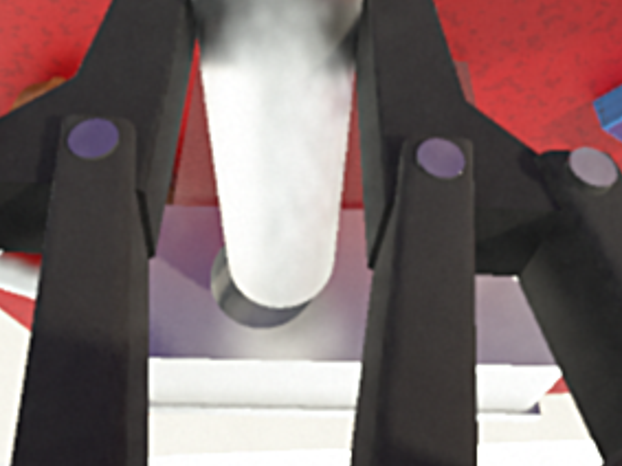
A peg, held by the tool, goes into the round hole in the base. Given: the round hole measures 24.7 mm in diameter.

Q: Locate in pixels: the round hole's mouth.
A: [264, 274]
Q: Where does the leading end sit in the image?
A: [281, 259]
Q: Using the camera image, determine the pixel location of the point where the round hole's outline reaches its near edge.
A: [265, 328]
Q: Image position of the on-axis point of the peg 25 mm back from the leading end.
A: [280, 199]
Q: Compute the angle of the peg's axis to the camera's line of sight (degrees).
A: 26
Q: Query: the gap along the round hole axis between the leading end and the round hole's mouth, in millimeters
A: 10.4
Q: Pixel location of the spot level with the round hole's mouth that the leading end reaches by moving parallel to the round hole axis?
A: [281, 280]
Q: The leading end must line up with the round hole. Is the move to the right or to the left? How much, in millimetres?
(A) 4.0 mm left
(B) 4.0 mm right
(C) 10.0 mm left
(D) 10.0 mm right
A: A
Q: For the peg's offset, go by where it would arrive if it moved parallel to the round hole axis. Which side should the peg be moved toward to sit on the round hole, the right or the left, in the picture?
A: left
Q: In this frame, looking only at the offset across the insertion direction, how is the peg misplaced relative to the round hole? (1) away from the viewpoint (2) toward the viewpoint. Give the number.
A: 2
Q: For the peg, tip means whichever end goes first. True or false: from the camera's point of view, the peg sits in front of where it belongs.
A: True
